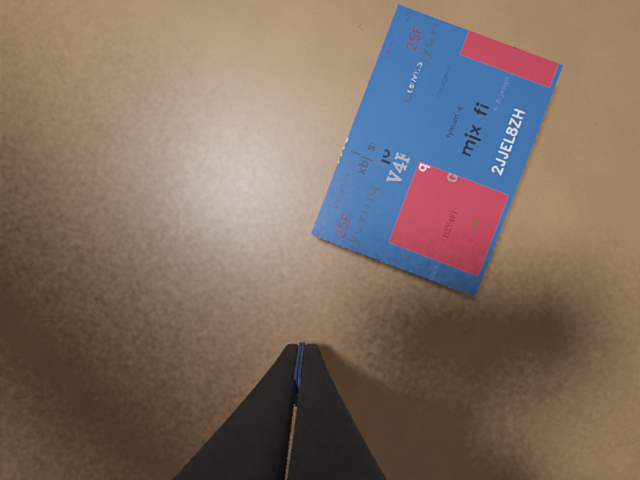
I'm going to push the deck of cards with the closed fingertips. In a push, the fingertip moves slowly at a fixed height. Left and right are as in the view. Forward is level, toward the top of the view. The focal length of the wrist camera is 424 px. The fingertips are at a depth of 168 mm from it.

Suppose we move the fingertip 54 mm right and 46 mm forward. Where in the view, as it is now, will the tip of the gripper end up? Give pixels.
[439, 236]

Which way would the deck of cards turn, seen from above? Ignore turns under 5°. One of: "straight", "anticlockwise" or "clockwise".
anticlockwise

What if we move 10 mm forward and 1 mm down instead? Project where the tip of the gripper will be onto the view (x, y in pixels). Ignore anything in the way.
[303, 327]
